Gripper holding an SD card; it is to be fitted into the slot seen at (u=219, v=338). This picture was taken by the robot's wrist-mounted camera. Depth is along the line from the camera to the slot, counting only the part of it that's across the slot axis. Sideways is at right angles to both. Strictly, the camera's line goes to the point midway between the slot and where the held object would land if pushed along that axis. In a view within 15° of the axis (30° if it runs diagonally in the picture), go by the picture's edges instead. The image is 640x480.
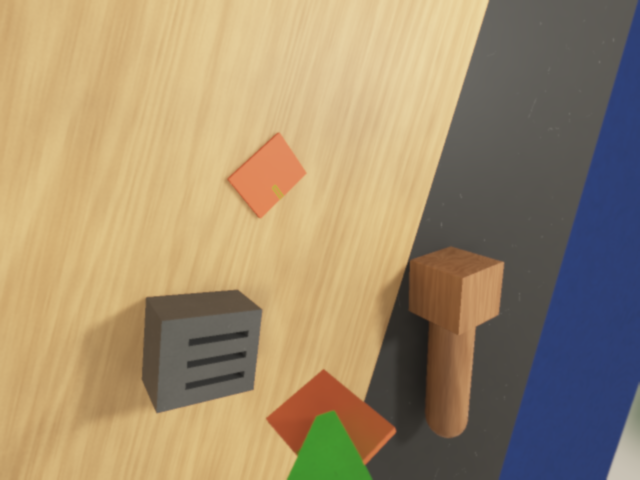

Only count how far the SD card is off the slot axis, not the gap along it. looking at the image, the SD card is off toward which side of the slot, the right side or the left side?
the right side
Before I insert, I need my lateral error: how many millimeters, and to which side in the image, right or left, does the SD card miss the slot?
6.1 mm, right
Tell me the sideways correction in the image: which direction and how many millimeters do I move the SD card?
Left, 6.1 mm
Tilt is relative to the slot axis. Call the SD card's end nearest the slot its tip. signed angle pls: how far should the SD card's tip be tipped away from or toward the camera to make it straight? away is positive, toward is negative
+5°
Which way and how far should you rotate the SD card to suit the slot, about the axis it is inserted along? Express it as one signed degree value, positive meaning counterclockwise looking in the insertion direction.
-30°
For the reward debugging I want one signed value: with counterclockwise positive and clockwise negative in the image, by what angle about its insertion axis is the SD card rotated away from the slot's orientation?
30°
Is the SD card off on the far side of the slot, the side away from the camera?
Yes
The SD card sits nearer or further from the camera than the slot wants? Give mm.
Further, 5.6 mm.
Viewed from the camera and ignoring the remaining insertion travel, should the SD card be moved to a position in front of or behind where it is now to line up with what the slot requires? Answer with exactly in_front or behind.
in_front
